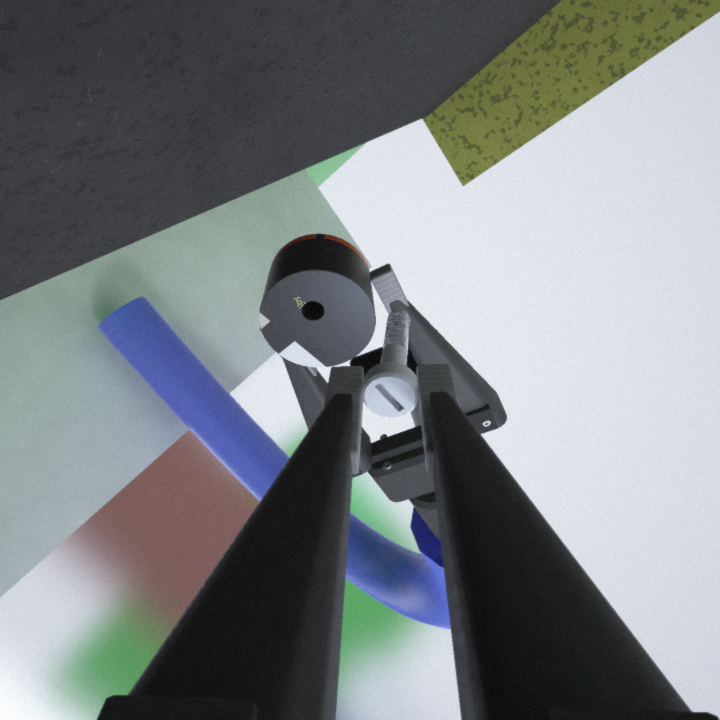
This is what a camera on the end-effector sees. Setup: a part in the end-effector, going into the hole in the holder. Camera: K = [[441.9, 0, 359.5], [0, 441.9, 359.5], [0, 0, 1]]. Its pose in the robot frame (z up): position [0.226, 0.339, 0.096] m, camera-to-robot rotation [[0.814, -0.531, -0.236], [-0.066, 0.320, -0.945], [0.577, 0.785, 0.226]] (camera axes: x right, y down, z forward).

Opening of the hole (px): (313, 311)
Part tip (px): (398, 319)
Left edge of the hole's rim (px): (301, 311)
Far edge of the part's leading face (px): (398, 328)
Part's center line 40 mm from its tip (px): (391, 385)
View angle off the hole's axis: 32°
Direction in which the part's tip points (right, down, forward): [0.12, -0.54, 0.84]
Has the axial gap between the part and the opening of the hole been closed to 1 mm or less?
No
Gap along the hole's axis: 11.4 mm
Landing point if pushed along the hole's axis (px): (395, 302)
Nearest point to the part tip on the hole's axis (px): (311, 328)
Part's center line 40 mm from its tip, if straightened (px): (414, 396)
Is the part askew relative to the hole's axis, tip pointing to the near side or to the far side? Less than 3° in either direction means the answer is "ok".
Far side
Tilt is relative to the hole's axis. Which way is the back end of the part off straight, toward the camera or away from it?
Toward the camera, by 6°.
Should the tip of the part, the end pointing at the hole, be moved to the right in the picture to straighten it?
No
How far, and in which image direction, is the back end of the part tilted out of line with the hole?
9° to the left
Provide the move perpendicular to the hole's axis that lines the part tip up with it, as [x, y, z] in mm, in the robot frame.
[-26.9, 2.2, -15.1]
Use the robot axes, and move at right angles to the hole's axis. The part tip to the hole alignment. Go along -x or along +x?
-x
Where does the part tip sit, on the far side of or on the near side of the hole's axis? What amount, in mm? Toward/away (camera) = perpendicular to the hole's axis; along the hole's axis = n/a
Near side, 1.6 mm
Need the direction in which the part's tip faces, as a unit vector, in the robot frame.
[0.19, -0.97, -0.16]
